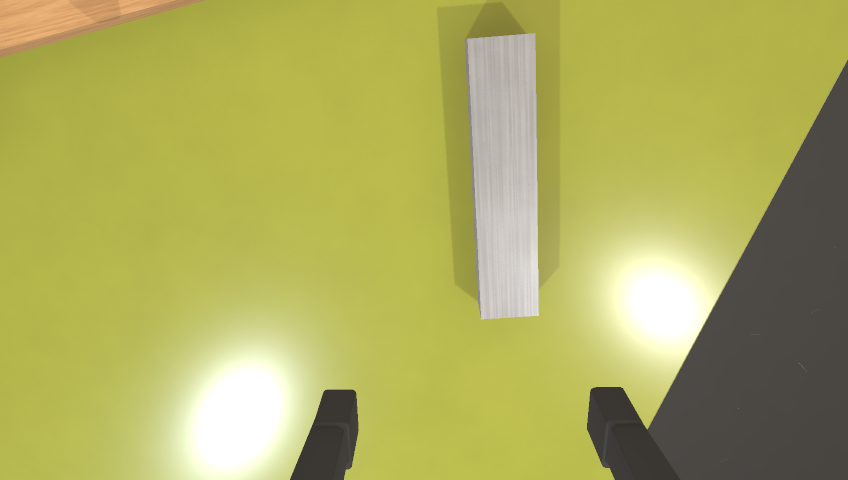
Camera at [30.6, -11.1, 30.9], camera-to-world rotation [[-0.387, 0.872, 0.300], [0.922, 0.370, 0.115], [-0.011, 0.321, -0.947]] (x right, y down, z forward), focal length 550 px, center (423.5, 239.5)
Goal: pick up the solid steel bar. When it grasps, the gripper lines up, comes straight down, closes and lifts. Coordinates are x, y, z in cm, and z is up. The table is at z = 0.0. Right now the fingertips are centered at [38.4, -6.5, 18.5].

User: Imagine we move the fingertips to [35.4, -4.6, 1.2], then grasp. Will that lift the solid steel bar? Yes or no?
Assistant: Yes

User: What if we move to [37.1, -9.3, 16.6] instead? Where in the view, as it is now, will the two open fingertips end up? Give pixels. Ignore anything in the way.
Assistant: [292, 301] and [505, 299]

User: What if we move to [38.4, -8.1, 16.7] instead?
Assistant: [314, 354] and [522, 352]

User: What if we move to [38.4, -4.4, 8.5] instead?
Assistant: [431, 288] and [570, 287]
